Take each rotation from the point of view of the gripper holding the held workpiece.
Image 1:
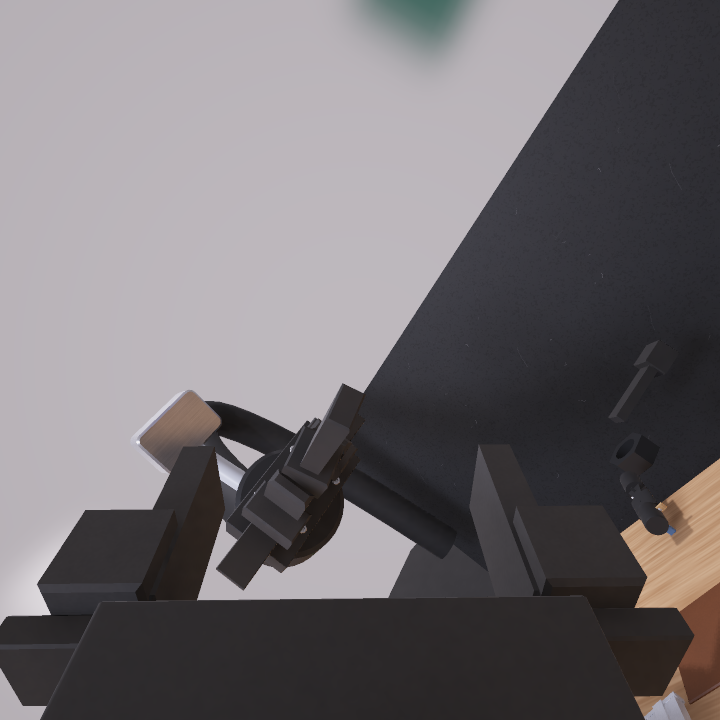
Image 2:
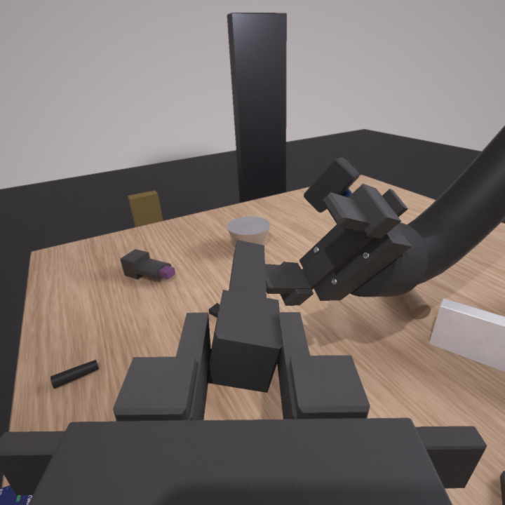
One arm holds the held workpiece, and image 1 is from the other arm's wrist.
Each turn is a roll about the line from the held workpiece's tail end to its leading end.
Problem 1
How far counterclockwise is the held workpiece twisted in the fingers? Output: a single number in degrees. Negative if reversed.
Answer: -12

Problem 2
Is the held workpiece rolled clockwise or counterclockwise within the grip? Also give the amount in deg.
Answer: Clockwise, 12°
